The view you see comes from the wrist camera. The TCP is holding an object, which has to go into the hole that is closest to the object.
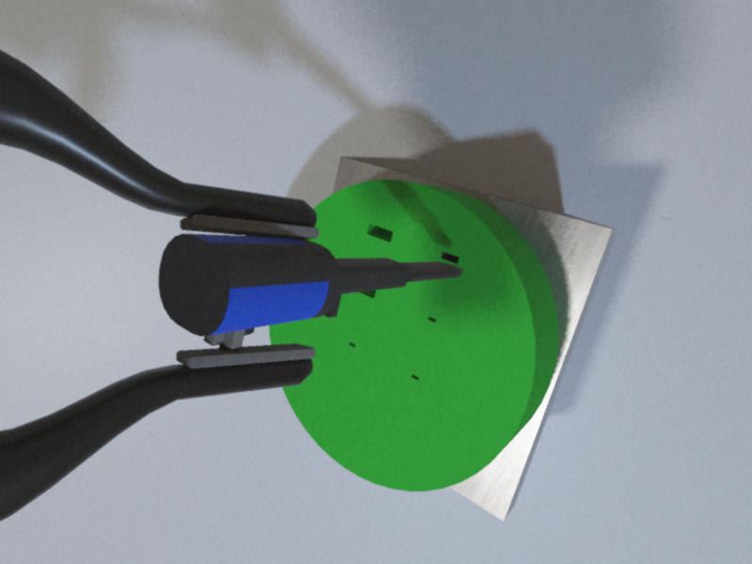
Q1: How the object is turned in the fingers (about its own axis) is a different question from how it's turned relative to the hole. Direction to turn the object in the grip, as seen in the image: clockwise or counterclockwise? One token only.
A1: counterclockwise
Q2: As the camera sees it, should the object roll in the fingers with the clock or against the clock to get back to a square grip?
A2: against the clock
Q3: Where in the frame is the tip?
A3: (454, 268)
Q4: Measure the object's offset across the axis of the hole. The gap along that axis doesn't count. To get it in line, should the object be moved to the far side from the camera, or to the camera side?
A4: To the far side from the camera, 3.6 mm.
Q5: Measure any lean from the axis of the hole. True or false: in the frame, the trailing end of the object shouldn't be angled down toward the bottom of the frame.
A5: False
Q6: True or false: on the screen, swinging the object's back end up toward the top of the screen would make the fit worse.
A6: True
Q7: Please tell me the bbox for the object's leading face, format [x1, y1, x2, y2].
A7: [445, 263, 463, 274]
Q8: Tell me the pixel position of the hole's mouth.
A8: (450, 257)
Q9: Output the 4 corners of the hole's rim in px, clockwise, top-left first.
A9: (442, 251), (459, 257), (457, 264), (440, 258)
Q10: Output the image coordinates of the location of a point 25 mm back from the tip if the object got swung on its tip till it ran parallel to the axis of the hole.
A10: (400, 275)
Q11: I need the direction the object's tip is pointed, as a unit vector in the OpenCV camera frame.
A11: [0.55, -0.05, 0.83]
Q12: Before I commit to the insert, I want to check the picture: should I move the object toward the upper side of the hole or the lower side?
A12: Move it toward the upper side in the picture.
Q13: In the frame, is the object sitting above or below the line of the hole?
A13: Below
